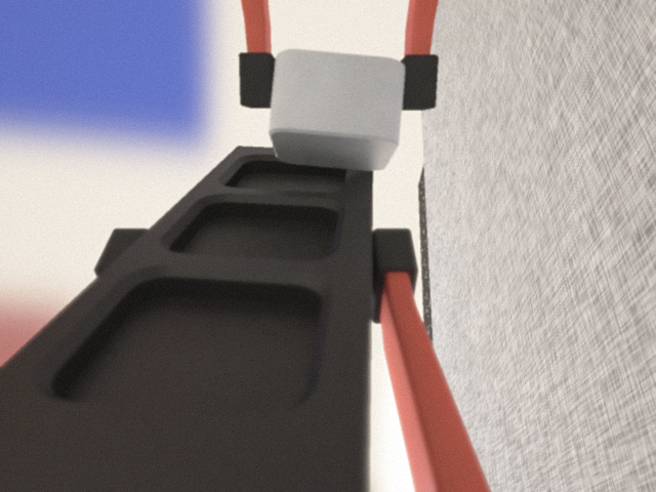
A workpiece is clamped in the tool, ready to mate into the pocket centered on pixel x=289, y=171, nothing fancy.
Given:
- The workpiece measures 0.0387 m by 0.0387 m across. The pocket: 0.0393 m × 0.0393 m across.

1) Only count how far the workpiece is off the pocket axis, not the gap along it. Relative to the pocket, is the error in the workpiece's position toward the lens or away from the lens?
Toward the lens

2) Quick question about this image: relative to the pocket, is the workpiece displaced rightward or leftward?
It's displaced rightward.

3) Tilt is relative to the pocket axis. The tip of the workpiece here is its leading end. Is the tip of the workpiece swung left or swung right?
It's swung left.

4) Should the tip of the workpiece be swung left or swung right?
It should be swung right.

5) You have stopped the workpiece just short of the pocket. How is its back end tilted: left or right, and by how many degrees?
Right, 5°

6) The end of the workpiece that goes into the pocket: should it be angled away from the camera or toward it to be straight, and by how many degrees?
Away from the camera, 29°
